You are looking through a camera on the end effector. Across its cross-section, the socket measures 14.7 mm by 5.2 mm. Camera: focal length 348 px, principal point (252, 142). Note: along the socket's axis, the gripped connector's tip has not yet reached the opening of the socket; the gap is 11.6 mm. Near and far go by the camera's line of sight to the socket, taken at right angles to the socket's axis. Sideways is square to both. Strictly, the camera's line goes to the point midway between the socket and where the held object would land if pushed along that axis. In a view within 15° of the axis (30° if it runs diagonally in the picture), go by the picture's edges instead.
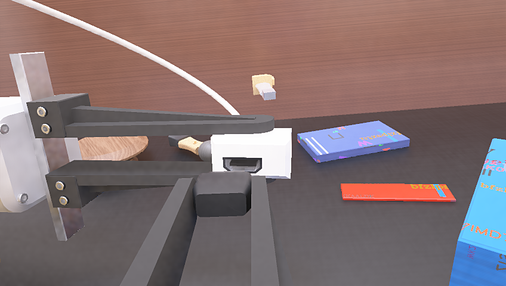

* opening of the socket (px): (242, 165)
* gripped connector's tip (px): (227, 176)
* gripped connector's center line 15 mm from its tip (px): (224, 190)
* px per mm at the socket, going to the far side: 2.2
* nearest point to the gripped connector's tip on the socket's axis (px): (237, 176)
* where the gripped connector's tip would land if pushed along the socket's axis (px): (232, 165)
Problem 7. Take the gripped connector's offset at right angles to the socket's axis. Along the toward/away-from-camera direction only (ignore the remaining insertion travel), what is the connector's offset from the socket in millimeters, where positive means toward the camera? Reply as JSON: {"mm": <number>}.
{"mm": -2.0}
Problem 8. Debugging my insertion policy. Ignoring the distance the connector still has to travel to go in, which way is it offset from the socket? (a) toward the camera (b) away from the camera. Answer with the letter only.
b
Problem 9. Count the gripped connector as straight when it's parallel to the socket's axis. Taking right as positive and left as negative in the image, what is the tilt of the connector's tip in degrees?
-5°
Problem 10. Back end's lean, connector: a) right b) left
a
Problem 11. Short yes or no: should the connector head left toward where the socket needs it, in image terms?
No
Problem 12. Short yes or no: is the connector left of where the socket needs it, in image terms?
Yes
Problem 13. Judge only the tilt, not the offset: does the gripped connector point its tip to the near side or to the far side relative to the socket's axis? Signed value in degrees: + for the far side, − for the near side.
7
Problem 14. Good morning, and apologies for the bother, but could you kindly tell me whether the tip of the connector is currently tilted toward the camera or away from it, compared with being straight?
Away
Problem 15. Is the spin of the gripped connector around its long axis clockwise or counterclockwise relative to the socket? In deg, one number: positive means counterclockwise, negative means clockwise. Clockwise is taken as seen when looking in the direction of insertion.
1
